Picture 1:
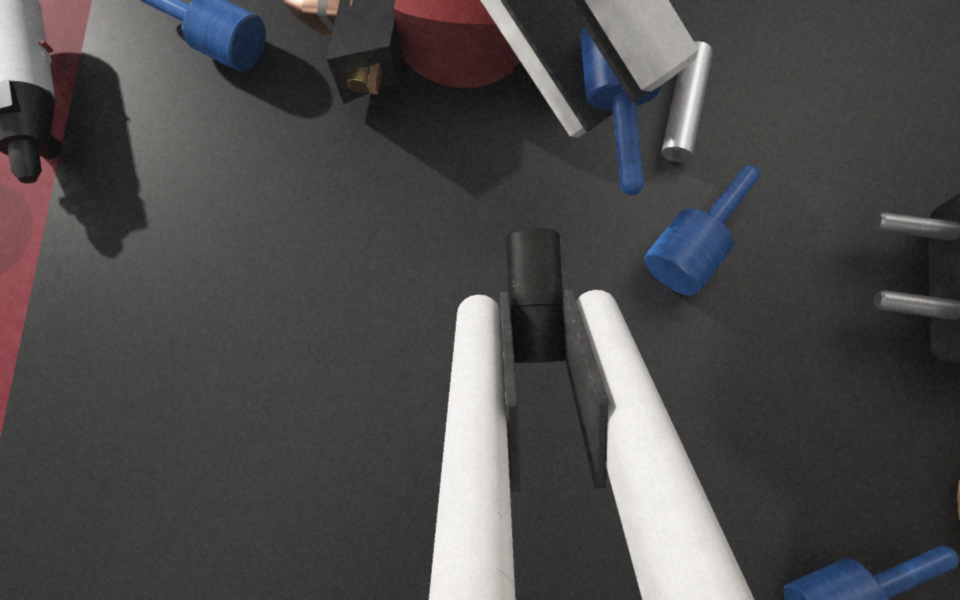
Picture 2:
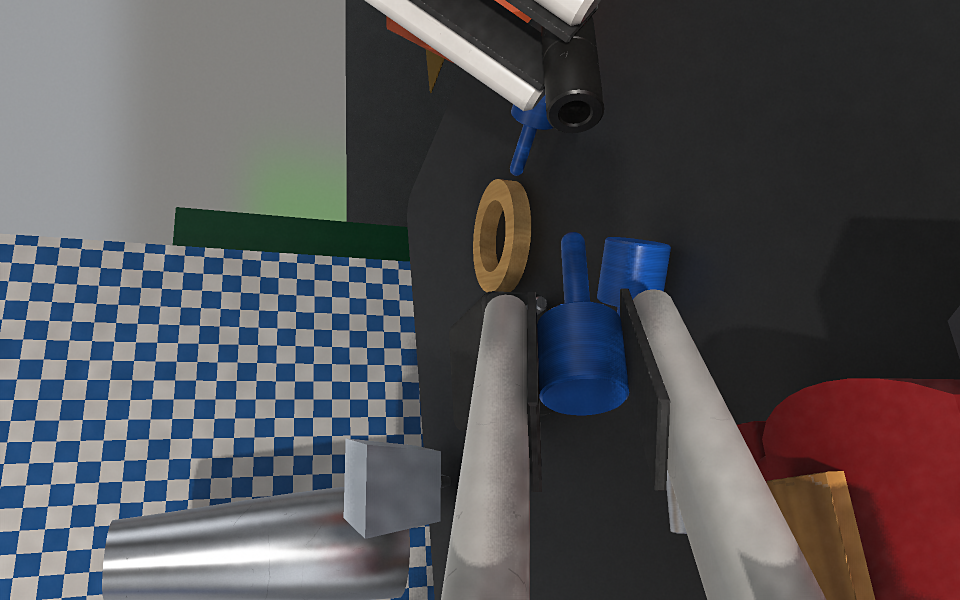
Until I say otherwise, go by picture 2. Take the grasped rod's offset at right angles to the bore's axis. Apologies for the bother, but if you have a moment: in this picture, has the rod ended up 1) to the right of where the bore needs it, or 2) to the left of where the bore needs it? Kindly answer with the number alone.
2
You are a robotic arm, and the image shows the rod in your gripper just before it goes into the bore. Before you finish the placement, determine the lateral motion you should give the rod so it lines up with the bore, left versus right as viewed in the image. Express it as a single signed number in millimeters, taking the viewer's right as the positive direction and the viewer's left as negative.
+2.4 mm
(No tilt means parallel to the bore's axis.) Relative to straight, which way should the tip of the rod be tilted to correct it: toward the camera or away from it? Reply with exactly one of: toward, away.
toward
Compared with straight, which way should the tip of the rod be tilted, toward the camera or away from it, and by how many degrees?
Toward the camera, 2°
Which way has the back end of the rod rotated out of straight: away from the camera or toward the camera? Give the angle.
Toward the camera, 2°
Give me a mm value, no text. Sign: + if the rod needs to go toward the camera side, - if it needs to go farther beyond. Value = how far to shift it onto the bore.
22.9
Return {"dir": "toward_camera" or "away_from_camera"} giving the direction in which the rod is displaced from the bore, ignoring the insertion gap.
{"dir": "away_from_camera"}
